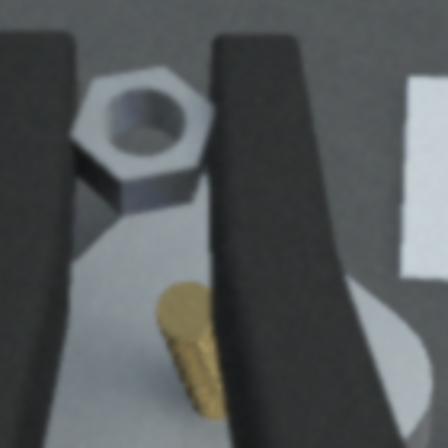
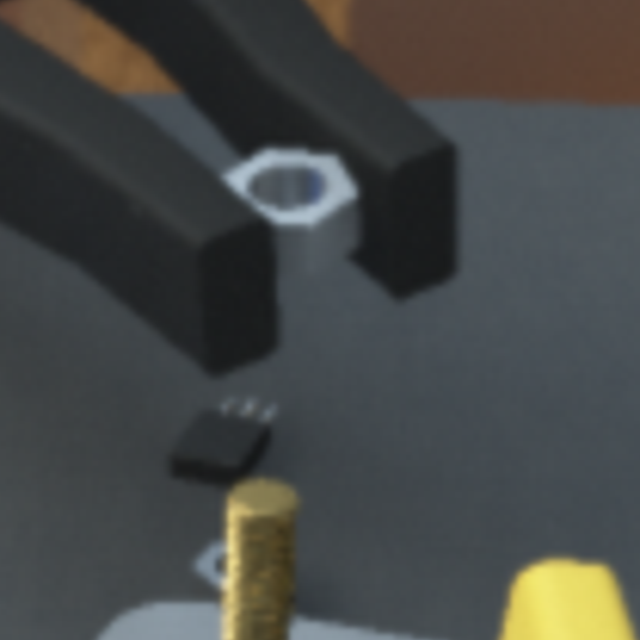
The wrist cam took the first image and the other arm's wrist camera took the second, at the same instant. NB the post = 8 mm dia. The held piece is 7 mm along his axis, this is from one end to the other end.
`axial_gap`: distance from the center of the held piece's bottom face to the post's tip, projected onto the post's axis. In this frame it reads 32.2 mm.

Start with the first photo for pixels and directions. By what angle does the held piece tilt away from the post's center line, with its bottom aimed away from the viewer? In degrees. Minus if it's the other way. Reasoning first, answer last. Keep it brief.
Bottom at (143, 161)
10 mm back along its center line: (143, 101)
If it were straight, that would be at (126, 112)
The difference has a component of 5.6 px away from the viewer
At about 8.7 px/mm, that's 5.6 / 8.7 = 0.6 mm
Its upper end leans asin(0.6 / 10) = 3° that way, so its bottom points toward the viewer
=> -3

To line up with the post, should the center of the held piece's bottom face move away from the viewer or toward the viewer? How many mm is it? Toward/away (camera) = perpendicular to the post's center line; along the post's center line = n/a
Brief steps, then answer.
The first photo: bottom at (143, 161), post at (186, 309)
The second photo: bottom at (290, 241), post at (263, 495)
Let g be the gap along the axis, d the offset away from the first photo's camera, and s the offset to the right in the first photo
s ≈ 0.8 mm
In the first photo it looks 15.7 mm out along the axis: 0.4 g + 0.92 d - 0.01 s = 15.7
In the second photo it looks 26.6 mm out along the axis: 0.87 g - 0.32 d - 0.38 s = 26.6
Solving: g = 32.1 mm, d = 3.1 mm
=> toward, 3.1 mm

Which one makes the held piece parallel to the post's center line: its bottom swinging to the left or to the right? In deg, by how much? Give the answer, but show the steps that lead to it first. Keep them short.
Bottom at (143, 161)
10 mm back along its center line: (143, 101)
If it were straight, that would be at (126, 112)
The difference has a component of 20.2 px to the right
At about 10.27 px/mm, that's 20.2 / 10.27 = 2.0 mm
Its upper end leans asin(2.0 / 10) = 12° that way, so its bottom points to the left
=> right, 12°
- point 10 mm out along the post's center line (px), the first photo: (175, 276)
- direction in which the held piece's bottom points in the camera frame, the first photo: [0.00, 0.64, 0.77]
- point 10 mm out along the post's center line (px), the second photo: (266, 416)
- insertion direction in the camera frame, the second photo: [0.04, 0.85, 0.53]
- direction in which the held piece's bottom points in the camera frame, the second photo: [0.14, 0.73, 0.67]
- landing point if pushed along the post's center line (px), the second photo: (279, 508)
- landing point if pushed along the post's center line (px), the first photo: (185, 284)
